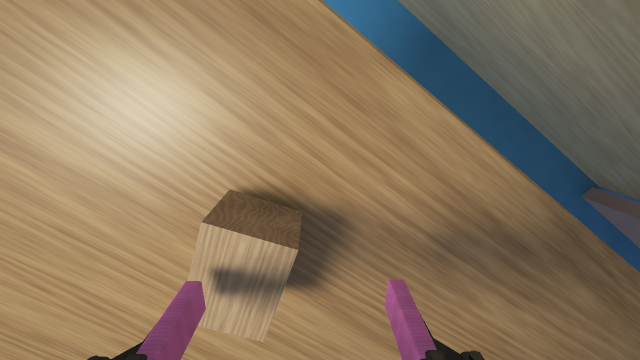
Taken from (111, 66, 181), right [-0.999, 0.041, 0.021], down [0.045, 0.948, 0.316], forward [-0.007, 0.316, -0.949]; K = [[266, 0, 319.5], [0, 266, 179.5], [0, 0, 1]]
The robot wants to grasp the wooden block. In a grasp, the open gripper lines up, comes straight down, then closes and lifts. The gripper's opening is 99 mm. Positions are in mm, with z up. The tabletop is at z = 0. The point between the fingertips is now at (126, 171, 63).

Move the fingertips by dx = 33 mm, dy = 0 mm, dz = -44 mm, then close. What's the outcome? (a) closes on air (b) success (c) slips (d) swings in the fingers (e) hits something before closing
b

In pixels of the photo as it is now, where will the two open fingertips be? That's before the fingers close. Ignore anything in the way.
(180, 251) and (322, 250)

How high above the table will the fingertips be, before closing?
19 mm

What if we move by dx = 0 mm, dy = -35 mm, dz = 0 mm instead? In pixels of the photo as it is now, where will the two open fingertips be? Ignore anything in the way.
(191, 237) and (388, 237)

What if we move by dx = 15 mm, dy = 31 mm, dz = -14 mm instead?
(197, 320) and (354, 318)

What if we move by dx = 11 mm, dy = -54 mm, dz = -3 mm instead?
(164, 202) and (366, 202)

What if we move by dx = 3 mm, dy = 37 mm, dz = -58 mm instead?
(237, 280) and (362, 279)
